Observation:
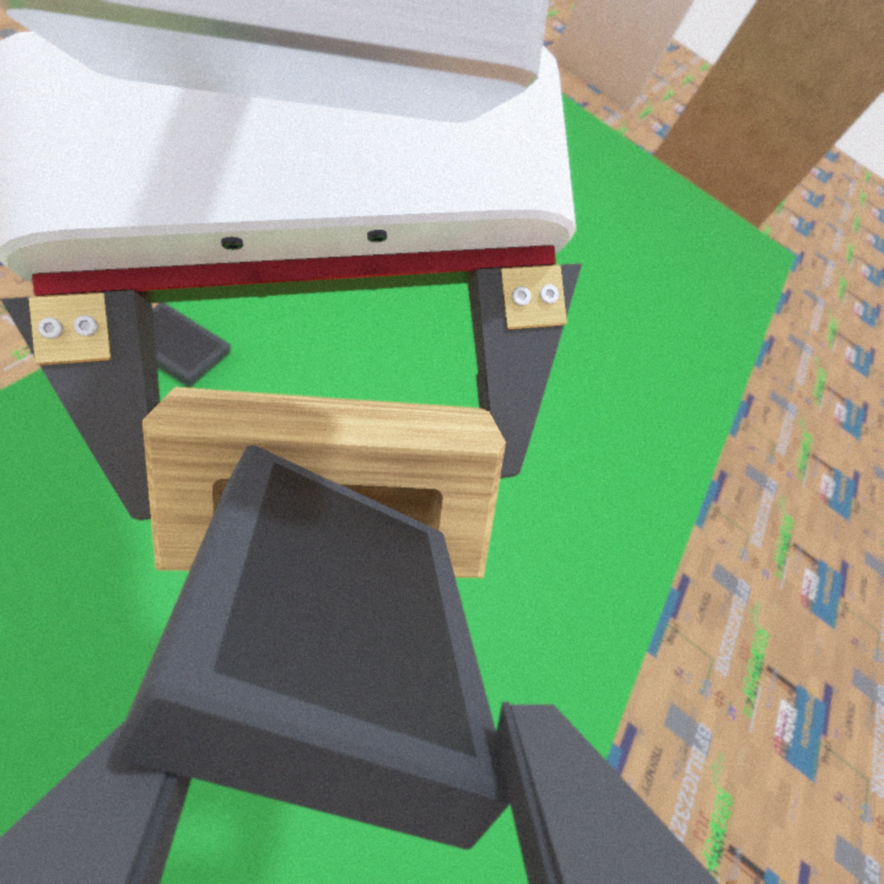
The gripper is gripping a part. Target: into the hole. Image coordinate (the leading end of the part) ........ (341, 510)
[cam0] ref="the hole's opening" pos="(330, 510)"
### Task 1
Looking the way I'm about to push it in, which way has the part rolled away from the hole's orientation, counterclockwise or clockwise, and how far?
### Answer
Clockwise, 25.6°.
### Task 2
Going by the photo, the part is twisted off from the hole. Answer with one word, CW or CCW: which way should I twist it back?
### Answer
CCW
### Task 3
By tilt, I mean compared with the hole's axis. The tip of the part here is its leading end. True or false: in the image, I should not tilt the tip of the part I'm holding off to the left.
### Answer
True
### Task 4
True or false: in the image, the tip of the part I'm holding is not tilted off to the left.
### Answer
False
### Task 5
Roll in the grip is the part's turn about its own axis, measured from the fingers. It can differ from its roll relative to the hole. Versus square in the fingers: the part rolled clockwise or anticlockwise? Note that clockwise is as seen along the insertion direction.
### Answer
clockwise
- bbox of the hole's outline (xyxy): [211, 478, 444, 539]
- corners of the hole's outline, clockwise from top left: (211, 478), (444, 489), (437, 539), (214, 532)
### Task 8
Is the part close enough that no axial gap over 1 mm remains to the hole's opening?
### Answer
yes
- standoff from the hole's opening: 0.8 mm
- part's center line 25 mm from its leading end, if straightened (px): (335, 571)
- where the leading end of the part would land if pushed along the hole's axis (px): (341, 508)
